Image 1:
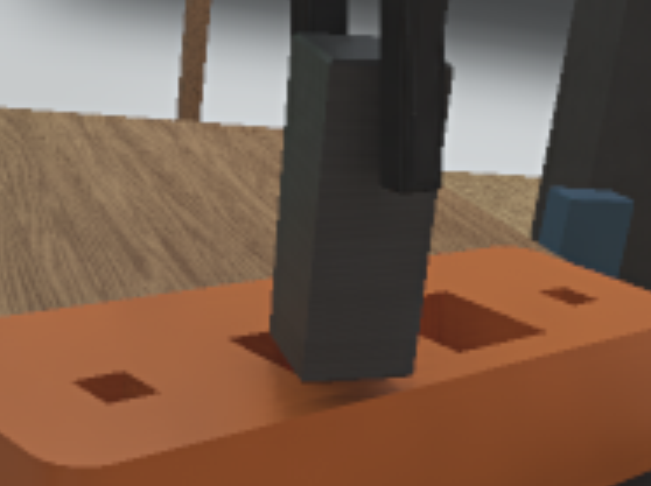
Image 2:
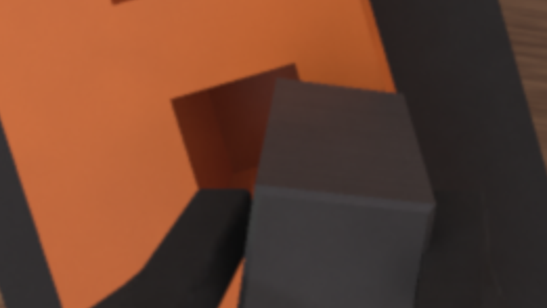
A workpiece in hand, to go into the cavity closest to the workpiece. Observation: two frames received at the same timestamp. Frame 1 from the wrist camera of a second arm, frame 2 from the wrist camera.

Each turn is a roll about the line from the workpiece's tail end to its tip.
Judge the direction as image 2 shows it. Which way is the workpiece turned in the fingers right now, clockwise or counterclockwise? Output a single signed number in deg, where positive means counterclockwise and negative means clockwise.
-8.8
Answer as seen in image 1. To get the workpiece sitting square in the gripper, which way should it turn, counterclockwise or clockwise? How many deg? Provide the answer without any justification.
8.8 degrees counterclockwise
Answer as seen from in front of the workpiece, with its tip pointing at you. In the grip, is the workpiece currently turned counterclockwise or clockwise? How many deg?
8.8 degrees counterclockwise
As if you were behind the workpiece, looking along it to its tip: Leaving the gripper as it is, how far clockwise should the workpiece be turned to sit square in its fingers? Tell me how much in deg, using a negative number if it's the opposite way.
-8.8
